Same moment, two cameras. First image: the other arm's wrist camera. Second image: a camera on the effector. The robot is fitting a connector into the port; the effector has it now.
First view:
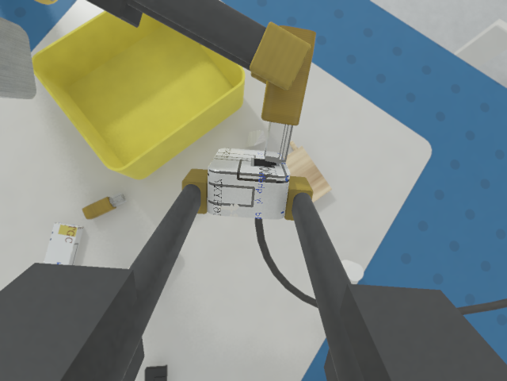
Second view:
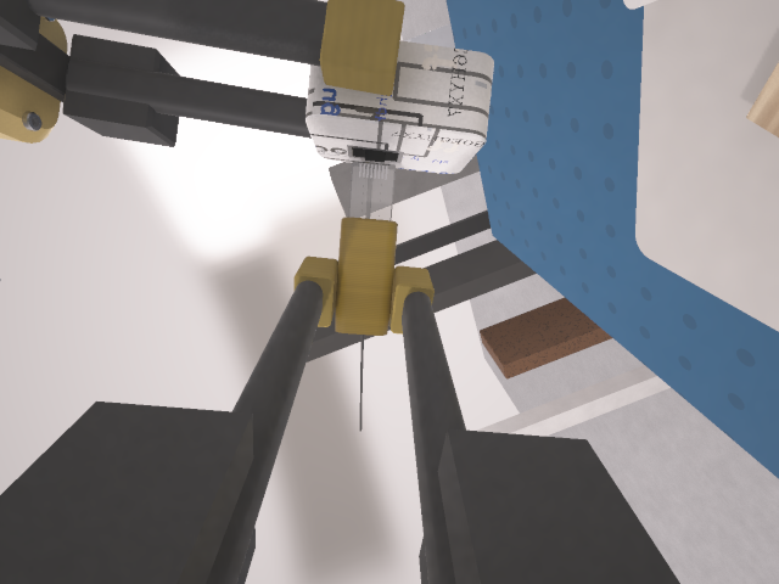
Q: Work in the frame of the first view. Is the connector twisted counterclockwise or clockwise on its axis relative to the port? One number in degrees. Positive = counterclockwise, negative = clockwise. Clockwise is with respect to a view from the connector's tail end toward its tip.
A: 0

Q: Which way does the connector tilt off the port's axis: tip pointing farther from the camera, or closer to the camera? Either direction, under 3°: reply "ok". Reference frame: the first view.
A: ok

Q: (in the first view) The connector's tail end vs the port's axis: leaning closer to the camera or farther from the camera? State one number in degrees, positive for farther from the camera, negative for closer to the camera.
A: 2

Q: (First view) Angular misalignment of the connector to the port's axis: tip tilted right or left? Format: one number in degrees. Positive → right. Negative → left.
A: -4
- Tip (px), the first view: (272, 159)
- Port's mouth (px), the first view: (262, 162)
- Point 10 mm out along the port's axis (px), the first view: (264, 138)
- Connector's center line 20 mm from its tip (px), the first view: (281, 108)
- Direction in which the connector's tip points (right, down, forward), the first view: [-0.15, 0.93, 0.32]
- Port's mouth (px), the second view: (375, 154)
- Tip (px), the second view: (373, 165)
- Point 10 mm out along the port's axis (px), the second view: (371, 192)
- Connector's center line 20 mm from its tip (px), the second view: (368, 238)
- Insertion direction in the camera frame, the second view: [0.10, -0.99, -0.02]
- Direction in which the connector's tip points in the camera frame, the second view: [0.08, -0.99, -0.09]
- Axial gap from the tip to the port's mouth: 1.8 mm
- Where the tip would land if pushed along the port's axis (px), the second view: (374, 159)
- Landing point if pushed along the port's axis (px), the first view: (271, 163)
